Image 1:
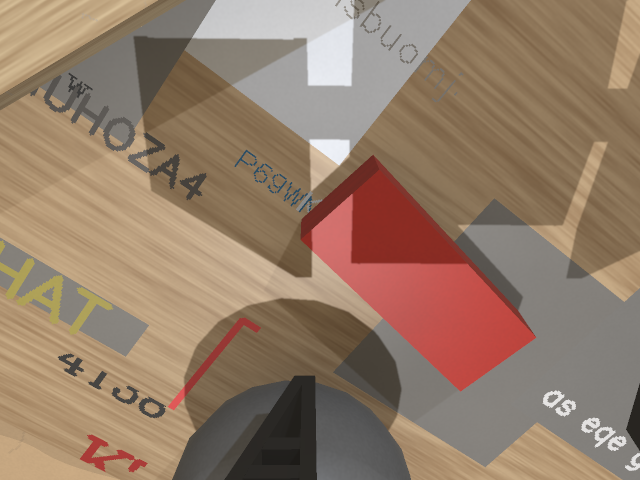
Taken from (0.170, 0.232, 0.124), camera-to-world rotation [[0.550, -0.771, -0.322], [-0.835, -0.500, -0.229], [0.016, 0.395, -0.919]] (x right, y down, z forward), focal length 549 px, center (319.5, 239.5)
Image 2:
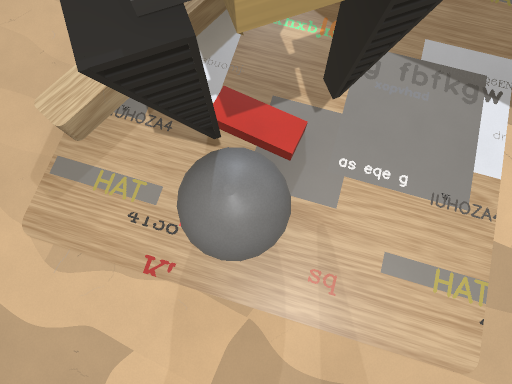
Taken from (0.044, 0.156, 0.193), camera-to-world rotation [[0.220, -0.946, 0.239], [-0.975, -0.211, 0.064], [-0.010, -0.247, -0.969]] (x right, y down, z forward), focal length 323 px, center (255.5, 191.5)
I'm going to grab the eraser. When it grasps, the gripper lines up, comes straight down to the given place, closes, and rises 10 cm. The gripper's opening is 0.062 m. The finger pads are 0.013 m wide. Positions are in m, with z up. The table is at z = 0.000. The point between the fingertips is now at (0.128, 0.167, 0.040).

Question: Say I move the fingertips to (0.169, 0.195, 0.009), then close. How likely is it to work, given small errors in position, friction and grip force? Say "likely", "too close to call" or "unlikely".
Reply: unlikely

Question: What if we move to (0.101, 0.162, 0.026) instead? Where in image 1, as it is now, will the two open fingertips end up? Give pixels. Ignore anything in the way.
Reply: (267, 453) and (531, 452)
